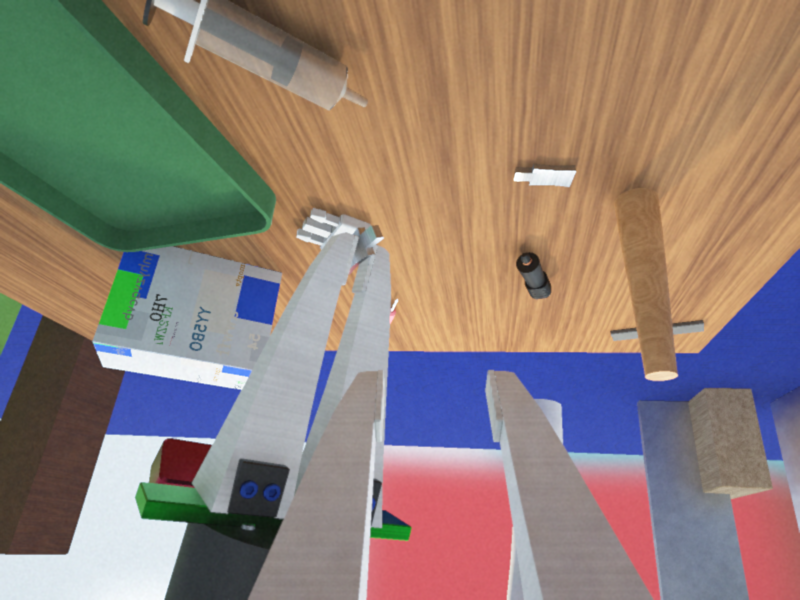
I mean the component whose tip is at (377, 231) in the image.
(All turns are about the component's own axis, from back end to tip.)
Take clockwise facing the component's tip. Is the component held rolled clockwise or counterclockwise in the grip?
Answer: Counterclockwise

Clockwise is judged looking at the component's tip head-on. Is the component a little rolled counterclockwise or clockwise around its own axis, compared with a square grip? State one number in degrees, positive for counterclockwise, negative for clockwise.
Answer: +30

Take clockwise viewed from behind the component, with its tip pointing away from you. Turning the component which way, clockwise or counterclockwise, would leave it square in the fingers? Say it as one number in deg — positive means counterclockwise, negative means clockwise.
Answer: +30

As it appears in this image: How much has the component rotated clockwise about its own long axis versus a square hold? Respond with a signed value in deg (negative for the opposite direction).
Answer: -30
